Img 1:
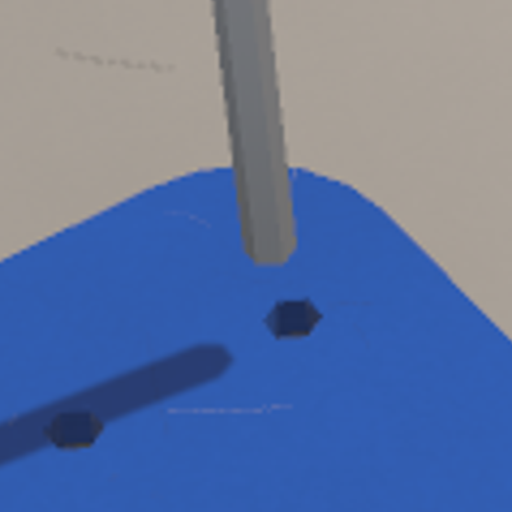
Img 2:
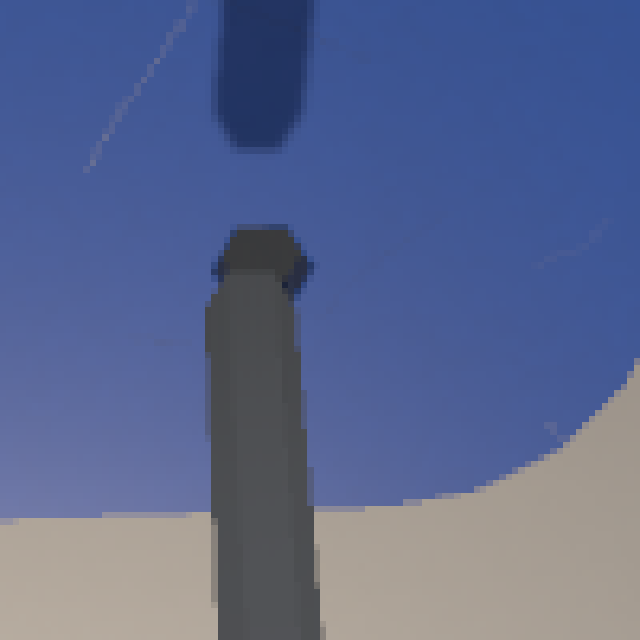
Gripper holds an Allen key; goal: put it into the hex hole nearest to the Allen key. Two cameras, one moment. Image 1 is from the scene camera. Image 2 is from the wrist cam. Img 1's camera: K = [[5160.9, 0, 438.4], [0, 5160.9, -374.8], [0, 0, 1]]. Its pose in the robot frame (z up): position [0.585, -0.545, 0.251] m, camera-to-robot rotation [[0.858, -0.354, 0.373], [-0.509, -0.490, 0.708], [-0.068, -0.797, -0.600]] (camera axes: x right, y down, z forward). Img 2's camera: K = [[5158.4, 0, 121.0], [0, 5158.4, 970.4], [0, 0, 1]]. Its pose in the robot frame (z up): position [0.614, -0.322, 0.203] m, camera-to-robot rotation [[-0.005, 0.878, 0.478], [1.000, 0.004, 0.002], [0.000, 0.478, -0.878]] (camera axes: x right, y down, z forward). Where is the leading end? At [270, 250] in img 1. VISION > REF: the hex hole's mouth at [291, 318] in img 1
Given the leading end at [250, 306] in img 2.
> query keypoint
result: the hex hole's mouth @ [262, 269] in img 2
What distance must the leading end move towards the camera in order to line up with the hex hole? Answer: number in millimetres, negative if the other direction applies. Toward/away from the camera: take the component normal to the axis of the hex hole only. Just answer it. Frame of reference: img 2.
-1.3

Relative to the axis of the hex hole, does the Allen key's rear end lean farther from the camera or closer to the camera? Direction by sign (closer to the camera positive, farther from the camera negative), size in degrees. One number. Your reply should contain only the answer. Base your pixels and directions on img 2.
0
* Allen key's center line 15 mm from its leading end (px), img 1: [250, 83]
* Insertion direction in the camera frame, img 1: [0.07, 0.80, 0.60]
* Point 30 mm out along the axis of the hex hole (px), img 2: [282, 570]
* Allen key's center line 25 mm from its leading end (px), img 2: [265, 567]
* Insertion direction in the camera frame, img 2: [0.00, -0.48, 0.88]
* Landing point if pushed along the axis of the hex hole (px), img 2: [246, 238]
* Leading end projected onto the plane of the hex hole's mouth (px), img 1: [280, 331]
